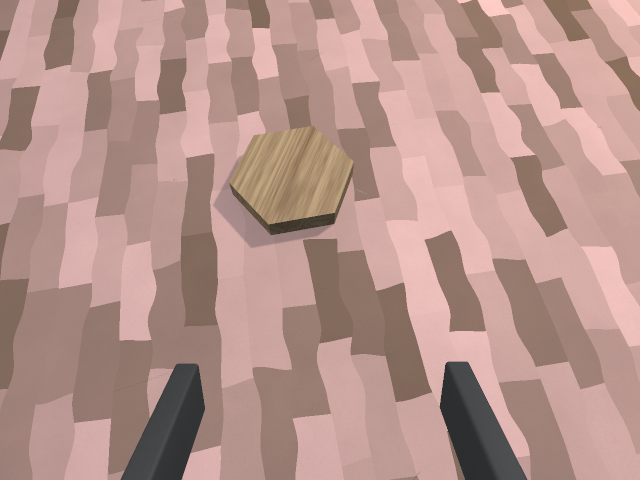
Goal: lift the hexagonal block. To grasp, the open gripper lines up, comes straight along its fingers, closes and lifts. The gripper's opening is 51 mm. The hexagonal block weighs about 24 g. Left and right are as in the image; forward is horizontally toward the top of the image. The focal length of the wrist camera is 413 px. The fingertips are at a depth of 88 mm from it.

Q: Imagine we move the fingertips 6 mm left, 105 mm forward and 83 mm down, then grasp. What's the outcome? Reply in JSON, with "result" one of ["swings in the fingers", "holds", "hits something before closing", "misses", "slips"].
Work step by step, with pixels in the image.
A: Open fingertips: (260, 192) and (360, 191)
Their height above the table: 23 mm
Way in: clear.
Between the pads: nothing. They close 8 mm to the side of it.
Answer: {"result": "misses"}

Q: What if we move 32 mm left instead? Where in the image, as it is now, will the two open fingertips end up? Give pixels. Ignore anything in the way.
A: (55, 385) and (293, 383)

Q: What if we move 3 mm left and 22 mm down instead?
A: (214, 397) and (409, 396)

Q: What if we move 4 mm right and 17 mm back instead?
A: (210, 476) and (472, 475)

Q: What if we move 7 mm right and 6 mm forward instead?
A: (240, 354) and (470, 352)

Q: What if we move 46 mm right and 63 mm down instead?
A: (380, 411) and (527, 410)

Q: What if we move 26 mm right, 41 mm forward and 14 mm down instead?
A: (322, 244) and (498, 243)
